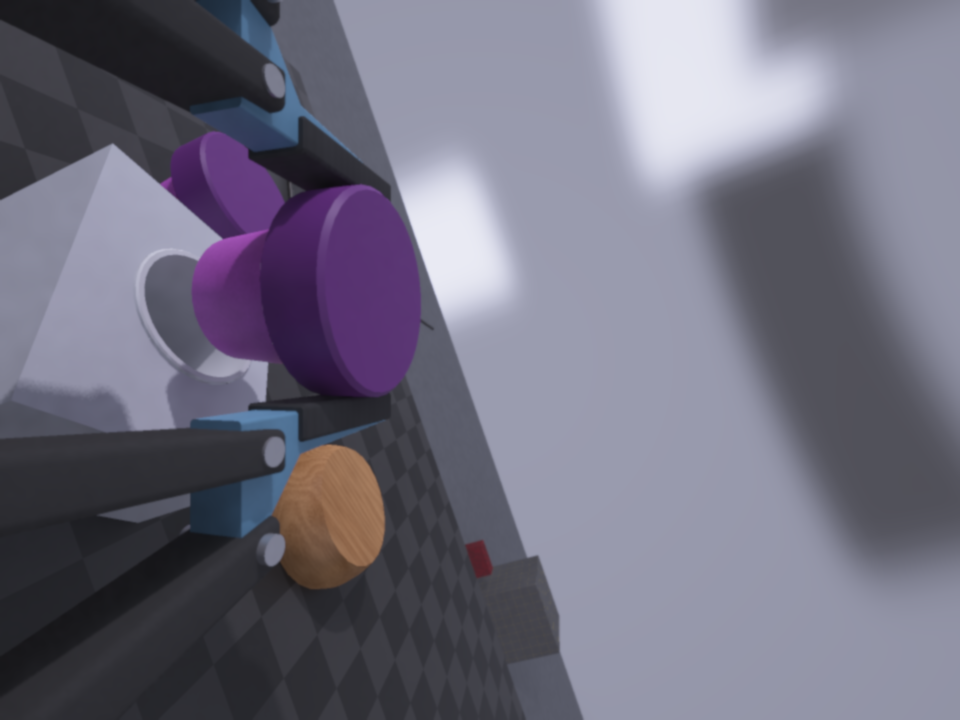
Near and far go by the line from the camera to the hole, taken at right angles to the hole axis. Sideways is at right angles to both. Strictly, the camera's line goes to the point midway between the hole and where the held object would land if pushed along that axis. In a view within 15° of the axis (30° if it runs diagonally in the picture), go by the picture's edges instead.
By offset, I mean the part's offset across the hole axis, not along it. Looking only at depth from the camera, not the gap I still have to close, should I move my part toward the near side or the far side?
Toward the far side.
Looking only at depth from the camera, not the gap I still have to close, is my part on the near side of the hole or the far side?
It's on the near side.
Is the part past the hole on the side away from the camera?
No
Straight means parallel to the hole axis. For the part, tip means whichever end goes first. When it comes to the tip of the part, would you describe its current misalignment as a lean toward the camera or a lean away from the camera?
Away
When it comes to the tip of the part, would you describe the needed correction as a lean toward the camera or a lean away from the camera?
Toward
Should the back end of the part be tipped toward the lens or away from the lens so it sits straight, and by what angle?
Away from the lens, 11°
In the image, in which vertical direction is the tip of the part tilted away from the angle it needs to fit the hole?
Up
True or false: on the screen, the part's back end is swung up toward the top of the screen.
False
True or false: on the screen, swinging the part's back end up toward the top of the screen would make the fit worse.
False
